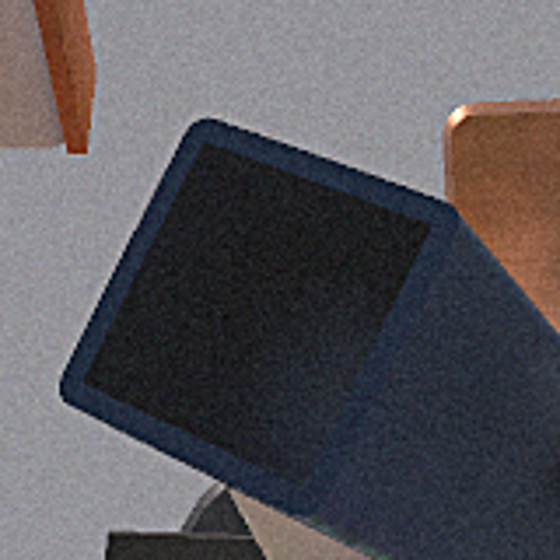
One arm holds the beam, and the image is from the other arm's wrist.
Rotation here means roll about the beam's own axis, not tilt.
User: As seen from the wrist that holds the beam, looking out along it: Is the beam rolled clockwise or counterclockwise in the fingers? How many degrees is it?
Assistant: counterclockwise, 22°
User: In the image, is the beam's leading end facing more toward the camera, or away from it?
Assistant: toward
